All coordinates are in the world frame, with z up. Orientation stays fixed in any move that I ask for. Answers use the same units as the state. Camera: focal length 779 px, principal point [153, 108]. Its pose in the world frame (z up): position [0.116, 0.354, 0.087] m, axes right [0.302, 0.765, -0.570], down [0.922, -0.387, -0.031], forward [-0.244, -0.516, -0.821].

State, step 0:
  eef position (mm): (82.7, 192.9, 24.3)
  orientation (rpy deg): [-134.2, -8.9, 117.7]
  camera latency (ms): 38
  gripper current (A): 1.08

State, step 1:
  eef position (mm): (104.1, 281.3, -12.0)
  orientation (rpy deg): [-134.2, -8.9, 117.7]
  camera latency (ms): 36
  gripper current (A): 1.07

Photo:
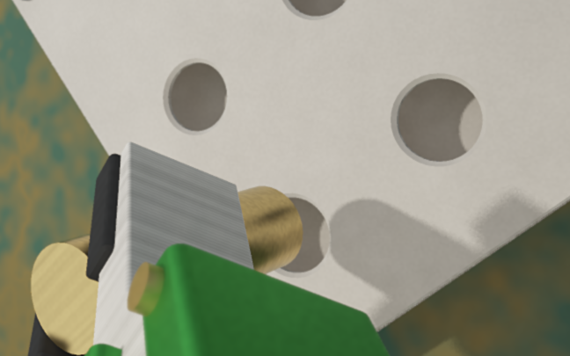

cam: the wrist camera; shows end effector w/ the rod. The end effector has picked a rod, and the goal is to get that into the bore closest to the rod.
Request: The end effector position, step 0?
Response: (82.7, 192.9, 24.3)
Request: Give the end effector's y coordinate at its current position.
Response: 281.3 mm
